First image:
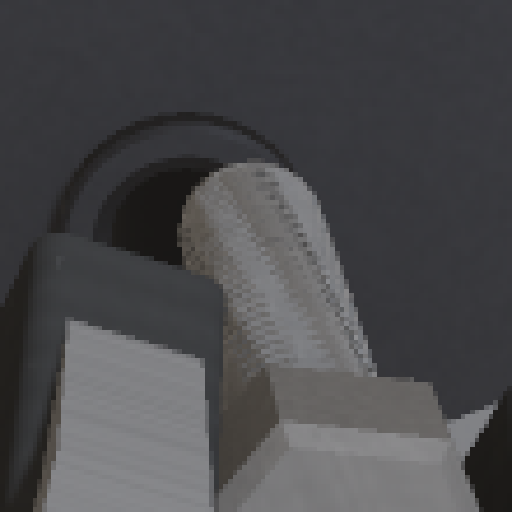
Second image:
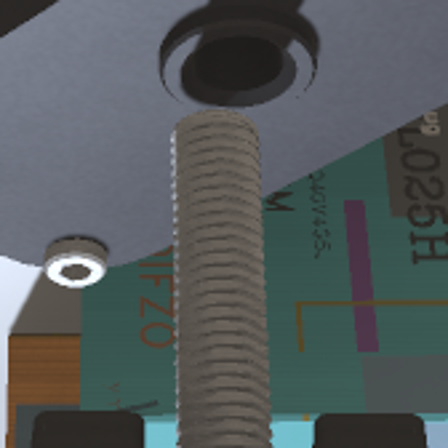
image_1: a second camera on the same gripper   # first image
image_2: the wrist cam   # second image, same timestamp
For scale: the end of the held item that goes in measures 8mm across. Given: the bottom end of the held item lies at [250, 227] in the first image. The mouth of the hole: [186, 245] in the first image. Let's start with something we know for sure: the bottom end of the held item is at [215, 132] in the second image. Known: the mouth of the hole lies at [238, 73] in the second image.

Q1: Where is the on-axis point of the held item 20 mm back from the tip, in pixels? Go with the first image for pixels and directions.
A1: [286, 364]
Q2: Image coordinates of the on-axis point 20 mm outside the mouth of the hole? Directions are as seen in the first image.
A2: [204, 392]
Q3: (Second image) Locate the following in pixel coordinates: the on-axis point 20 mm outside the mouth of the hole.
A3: [249, 263]
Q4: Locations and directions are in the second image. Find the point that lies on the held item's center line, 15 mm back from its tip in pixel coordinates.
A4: [219, 278]
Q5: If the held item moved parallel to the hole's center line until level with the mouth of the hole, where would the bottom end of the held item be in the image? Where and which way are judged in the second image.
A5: [213, 97]
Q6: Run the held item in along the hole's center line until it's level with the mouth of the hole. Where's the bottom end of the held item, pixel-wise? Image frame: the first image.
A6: [246, 202]
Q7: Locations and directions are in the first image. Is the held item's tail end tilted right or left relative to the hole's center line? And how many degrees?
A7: 2° right
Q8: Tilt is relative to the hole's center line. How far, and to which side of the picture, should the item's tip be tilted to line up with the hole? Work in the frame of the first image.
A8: 2° to the right
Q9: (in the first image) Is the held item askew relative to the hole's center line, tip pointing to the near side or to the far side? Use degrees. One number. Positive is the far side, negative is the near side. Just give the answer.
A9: 1
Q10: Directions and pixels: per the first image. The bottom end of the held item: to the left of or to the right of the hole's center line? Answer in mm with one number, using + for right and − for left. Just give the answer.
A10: 3.6
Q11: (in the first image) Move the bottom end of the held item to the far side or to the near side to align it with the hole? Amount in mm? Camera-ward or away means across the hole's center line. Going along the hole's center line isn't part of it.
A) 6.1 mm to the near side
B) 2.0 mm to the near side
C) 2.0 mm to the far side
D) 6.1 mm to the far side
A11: C
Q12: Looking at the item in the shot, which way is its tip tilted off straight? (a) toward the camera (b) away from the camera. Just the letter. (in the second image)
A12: a
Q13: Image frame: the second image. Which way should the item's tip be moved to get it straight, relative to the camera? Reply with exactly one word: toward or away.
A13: away
